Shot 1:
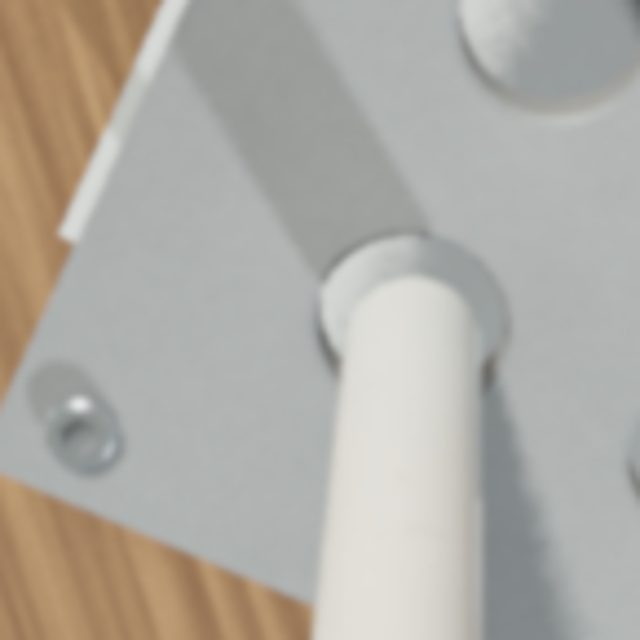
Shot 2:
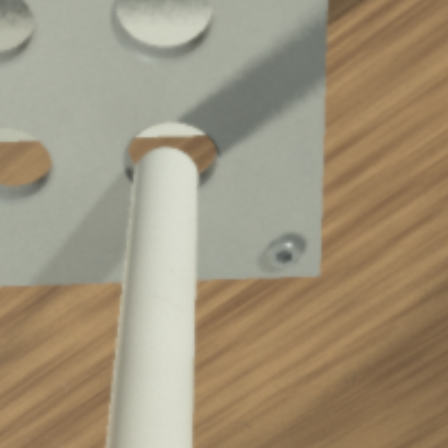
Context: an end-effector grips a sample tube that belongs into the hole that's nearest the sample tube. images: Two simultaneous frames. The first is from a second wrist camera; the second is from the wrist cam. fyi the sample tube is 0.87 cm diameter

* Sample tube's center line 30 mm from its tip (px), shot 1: [399, 597]

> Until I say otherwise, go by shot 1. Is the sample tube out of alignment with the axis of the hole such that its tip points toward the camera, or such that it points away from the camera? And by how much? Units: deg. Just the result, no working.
0°
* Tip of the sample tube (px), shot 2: [166, 170]
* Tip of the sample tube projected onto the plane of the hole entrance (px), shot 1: [415, 319]
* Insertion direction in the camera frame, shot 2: [-0.02, -0.52, 0.86]
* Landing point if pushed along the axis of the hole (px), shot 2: [166, 161]
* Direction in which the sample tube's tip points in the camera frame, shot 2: [0.00, -0.47, 0.88]
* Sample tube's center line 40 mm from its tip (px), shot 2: [152, 390]
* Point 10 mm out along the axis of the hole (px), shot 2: [171, 208]
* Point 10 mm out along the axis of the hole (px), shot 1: [397, 402]
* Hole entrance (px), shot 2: [172, 161]
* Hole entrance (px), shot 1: [409, 329]

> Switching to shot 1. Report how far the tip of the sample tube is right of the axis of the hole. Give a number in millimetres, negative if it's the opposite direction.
0
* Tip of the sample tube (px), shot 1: [412, 333]

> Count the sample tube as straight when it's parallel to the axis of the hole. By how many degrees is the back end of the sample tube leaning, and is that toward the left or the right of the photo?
3°, toward the right.

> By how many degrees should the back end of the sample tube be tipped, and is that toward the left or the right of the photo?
3°, toward the left.

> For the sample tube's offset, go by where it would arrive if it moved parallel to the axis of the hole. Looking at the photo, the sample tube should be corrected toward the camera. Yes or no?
No

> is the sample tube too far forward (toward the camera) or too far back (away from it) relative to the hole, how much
too far forward, 1 mm

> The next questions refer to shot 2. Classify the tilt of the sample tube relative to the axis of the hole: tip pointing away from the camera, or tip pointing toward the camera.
Away
